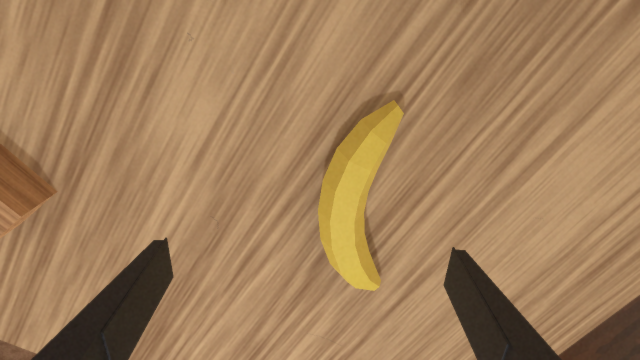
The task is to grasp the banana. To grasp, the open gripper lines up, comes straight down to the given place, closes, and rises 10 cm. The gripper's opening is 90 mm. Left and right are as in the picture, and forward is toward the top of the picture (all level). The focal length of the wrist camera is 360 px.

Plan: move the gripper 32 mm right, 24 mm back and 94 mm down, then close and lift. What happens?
It's held firmly, and lifts cleanly.

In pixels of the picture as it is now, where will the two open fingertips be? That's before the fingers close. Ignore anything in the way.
(292, 192) and (444, 197)

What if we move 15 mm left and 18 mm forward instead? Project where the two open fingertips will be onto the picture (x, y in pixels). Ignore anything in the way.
(109, 208) and (407, 218)

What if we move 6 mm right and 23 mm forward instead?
(178, 195) and (479, 206)

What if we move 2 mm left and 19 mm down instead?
(185, 225) and (426, 233)
